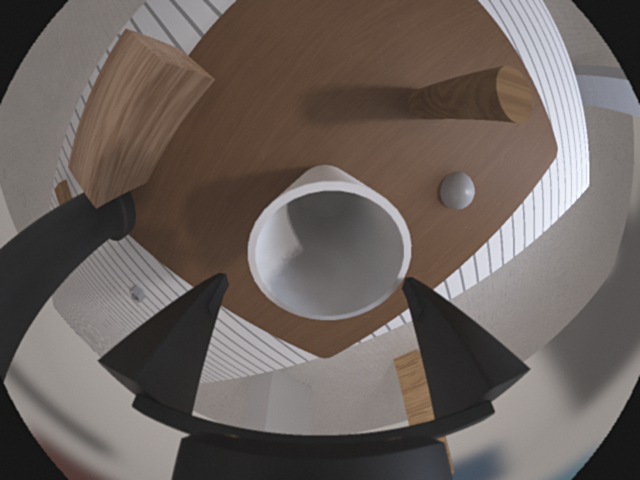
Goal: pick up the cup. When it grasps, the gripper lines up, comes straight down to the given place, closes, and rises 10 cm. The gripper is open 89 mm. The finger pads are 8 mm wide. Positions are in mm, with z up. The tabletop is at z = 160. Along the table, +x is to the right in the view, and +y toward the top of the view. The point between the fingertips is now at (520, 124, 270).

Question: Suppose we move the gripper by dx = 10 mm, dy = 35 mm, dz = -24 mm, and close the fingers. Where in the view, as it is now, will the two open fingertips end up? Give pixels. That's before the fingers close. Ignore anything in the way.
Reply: (249, 197) and (417, 203)

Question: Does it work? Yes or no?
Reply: Yes

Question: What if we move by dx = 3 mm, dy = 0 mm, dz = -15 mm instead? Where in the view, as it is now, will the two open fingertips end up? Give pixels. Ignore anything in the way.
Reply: (240, 262) and (399, 265)

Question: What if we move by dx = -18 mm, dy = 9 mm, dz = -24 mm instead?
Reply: (212, 240) and (363, 243)
